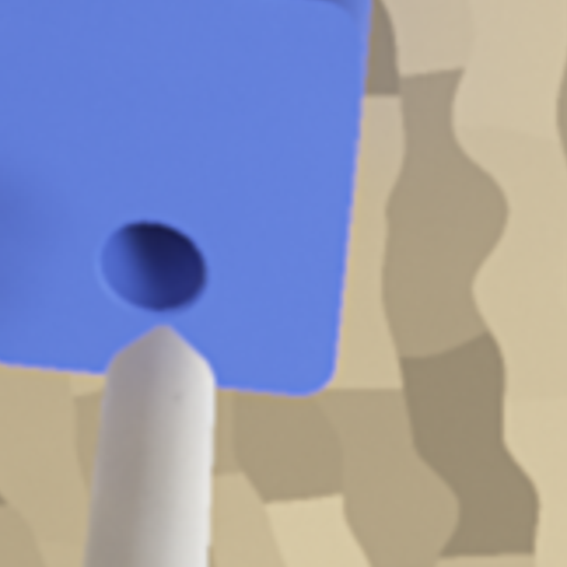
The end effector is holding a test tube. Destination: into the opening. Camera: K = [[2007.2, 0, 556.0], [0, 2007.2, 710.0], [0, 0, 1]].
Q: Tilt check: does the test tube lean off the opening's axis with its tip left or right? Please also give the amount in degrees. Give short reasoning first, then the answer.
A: Tip at [163, 336]
30 mm back along its center line: [147, 531]
If it were straight, that would be at [117, 548]
The difference has a component of 25.4 px right
At about 13.06 px/mm, that's 25.4 / 13.06 = 1.9 mm
Its tail end leans asin(1.9 / 30) = 4° that way, so its tip points left
Answer: left, 4°
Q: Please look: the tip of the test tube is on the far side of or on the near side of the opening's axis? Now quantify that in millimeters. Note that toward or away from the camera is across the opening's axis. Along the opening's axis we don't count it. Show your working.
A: Tip at [163, 336], opening at [151, 269]
Gap along the axis ≈ 16.6 mm
Pushed straight in, it lands at [184, 239]
Its miss has a component of 37.8 px to the near side
Scale that way ≈ 8.94 px/mm
Offset = 37.8 / 8.94 = 4.2 mm
Answer: near side, 4.2 mm
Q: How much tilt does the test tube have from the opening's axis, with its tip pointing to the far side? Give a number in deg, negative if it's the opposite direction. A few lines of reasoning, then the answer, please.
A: Tip at [163, 336]
30 mm back along its center line: [147, 531]
If it were straight, that would be at [117, 548]
The difference has a component of 22.0 px to the near side
At about 9.76 px/mm, that's 22.0 / 9.76 = 2.3 mm
Its tail end leans asin(2.3 / 30) = 4° that way, so its tip points to the far side
Answer: 4
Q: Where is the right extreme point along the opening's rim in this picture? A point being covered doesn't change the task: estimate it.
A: [202, 283]
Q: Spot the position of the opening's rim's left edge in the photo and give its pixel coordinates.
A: [100, 255]
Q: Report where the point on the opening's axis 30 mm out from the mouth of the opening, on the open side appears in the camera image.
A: [107, 455]
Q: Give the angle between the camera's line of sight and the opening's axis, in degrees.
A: 33°
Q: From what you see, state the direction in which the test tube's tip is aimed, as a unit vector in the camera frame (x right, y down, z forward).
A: [-0.11, -0.65, 0.75]
